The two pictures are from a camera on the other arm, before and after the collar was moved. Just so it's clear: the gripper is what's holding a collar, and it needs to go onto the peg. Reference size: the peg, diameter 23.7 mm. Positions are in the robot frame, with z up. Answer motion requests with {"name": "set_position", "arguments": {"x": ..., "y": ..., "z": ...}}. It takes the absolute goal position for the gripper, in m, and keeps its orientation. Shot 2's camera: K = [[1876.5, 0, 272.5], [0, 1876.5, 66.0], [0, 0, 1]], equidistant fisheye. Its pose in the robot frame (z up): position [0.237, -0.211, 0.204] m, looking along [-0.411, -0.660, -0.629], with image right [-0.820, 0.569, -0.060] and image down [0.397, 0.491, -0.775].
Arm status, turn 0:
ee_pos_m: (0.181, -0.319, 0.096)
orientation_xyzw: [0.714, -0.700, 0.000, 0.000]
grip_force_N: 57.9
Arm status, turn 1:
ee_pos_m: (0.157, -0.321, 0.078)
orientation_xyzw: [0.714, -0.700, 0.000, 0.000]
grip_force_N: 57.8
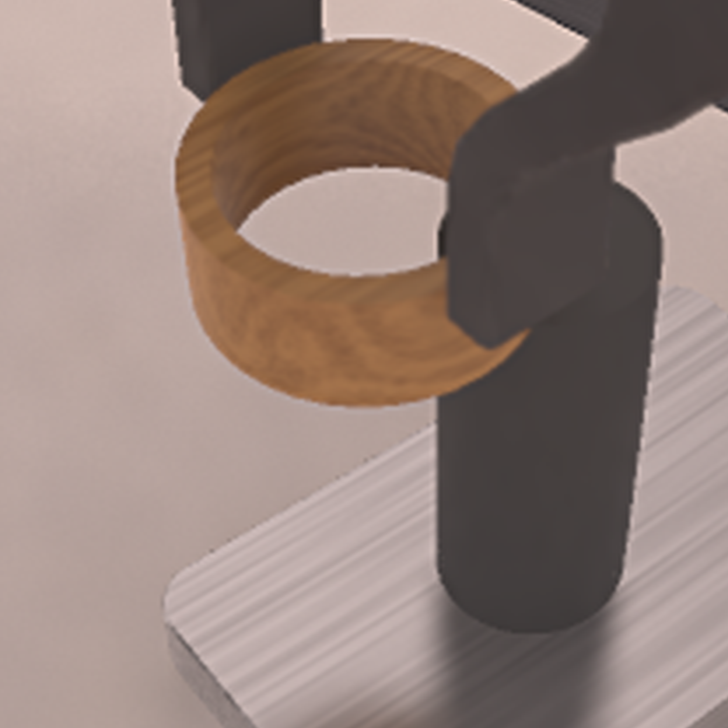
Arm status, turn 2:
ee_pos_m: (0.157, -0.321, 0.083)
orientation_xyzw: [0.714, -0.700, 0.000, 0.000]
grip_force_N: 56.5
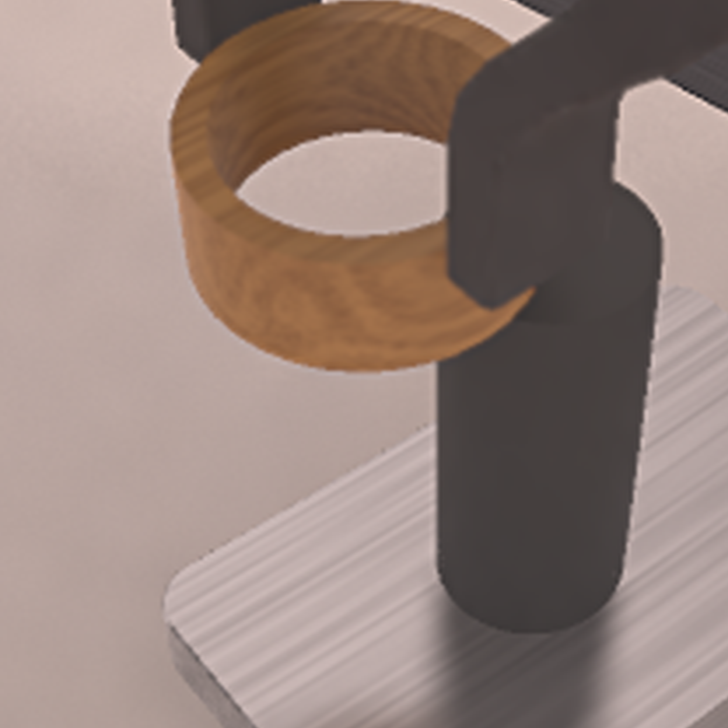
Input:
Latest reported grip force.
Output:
56.5 N
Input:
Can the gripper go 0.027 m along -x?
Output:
{"name": "set_position", "arguments": {"x": 0.130, "y": -0.321, "z": 0.083}}
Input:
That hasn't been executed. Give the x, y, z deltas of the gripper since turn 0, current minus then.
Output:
(-0.024, -0.002, -0.013)
